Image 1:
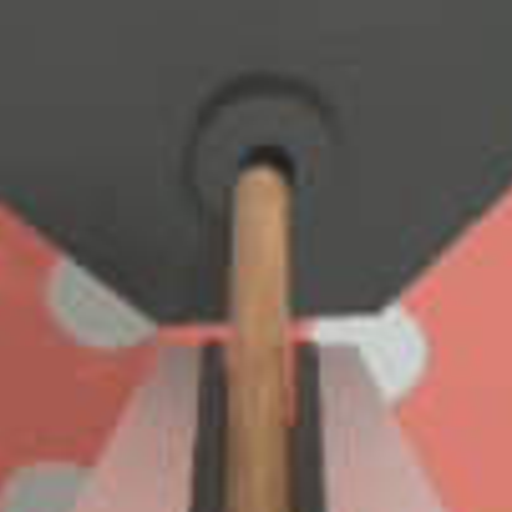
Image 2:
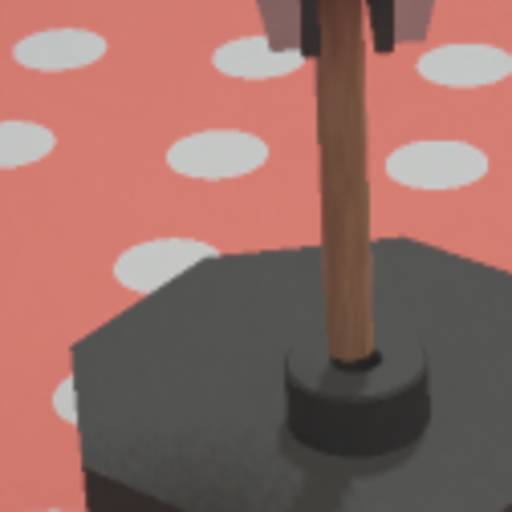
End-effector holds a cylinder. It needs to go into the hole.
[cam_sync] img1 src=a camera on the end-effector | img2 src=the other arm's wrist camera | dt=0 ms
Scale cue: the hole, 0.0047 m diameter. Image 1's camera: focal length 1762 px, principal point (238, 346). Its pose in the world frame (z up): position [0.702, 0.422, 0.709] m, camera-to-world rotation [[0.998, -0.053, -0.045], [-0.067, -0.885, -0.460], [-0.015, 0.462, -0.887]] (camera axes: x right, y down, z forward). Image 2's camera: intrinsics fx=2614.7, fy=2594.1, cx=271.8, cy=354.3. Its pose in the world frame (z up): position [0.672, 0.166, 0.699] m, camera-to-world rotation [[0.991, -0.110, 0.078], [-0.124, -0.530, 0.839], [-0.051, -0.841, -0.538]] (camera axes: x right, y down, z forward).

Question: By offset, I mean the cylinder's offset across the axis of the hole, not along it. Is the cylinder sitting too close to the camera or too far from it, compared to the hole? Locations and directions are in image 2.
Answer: Too close
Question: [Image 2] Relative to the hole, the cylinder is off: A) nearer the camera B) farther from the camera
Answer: A
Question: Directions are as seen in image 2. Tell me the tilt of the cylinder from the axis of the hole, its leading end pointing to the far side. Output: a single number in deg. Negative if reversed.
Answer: 3
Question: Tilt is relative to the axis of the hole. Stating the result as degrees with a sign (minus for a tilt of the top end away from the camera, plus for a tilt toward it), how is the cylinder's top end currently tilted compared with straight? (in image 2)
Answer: +3°
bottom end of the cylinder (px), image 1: (259, 190)
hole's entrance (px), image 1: (266, 170)
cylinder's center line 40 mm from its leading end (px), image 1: (258, 452)
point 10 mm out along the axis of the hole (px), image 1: (266, 216)
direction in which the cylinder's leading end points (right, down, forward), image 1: [0.01, -0.51, 0.86]
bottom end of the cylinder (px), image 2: (349, 346)
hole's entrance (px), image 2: (356, 358)
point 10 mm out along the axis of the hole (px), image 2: (352, 265)
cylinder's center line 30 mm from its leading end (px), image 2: (339, 59)
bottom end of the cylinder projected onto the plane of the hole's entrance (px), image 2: (350, 365)
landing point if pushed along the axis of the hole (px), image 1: (260, 181)
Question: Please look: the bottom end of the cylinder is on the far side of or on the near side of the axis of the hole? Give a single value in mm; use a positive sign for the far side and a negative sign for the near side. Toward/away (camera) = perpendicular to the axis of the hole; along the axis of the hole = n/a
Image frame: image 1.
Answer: 1.1
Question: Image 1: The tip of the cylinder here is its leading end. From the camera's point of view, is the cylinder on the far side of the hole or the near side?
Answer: The far side
